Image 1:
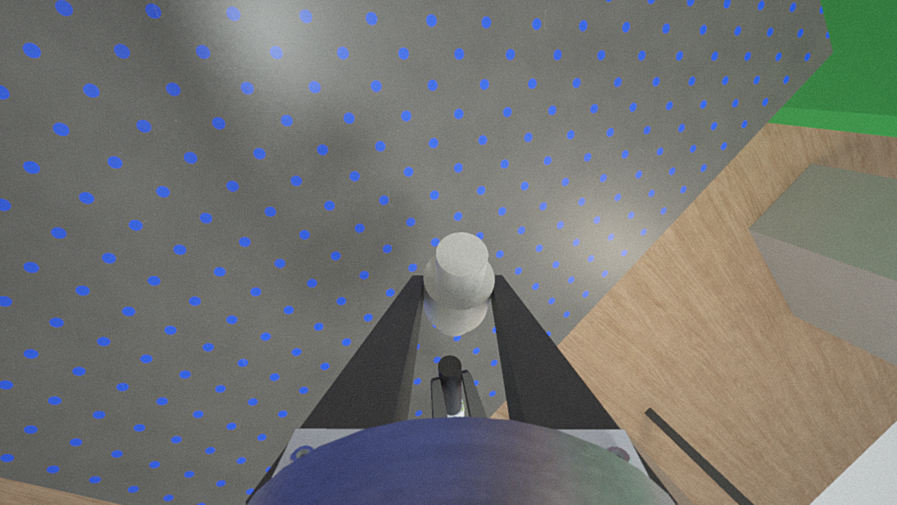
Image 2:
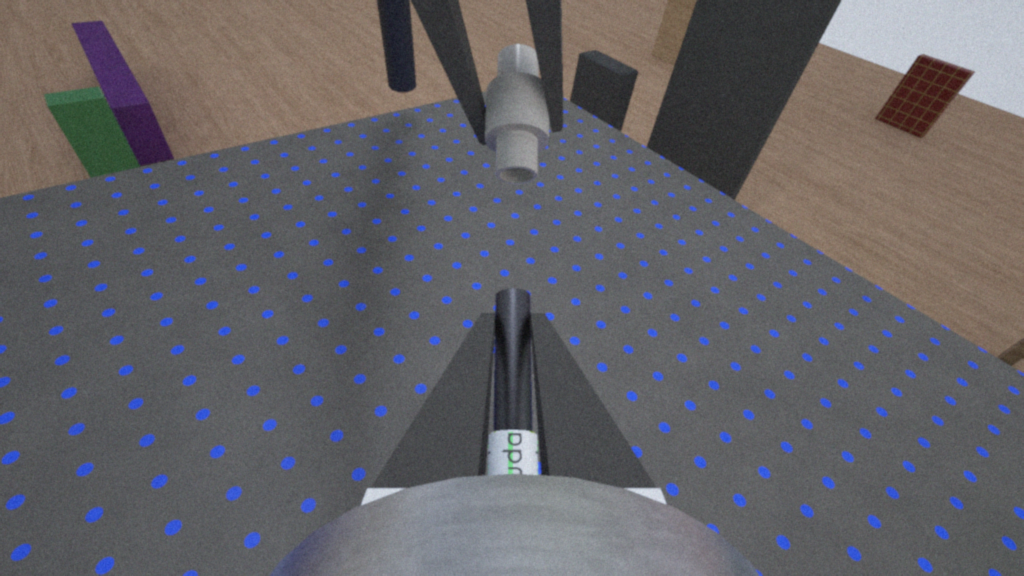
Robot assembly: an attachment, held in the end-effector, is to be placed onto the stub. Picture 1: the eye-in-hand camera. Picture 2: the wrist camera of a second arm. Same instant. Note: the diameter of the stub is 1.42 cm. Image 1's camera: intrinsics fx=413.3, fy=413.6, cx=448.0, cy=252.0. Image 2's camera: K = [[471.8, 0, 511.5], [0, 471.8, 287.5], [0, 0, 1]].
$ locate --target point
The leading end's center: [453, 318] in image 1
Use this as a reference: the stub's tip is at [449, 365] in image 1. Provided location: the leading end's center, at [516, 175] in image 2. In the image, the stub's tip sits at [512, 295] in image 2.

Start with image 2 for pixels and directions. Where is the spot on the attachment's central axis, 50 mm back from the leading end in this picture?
[517, 77]
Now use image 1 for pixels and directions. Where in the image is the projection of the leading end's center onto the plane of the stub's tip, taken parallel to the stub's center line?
[455, 374]
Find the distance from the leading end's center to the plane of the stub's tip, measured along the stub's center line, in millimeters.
56 mm
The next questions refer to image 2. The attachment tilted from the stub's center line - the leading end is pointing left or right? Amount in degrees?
left, 1°
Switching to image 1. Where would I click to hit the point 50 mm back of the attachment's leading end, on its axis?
[460, 267]
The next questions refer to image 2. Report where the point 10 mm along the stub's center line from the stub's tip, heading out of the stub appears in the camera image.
[512, 273]
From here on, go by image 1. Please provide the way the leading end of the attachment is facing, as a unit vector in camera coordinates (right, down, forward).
[-0.04, 0.54, 0.84]
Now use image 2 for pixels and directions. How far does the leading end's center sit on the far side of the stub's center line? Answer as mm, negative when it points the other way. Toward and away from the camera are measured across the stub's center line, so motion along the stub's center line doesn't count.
-6
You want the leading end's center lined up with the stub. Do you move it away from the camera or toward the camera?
away
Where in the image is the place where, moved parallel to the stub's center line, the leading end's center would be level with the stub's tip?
[517, 289]
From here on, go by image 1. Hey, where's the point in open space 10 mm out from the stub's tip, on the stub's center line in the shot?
[449, 357]
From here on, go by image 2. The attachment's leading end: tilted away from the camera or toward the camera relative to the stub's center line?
away
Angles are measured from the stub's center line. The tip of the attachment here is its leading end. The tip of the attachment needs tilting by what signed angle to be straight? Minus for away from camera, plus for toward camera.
+13°
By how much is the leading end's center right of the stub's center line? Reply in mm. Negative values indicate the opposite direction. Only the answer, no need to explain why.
2
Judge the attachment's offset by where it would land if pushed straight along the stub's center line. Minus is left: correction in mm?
-2 mm
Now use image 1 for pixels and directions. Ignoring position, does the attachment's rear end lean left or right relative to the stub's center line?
right
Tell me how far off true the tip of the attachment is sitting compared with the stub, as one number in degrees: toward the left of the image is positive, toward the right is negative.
4°
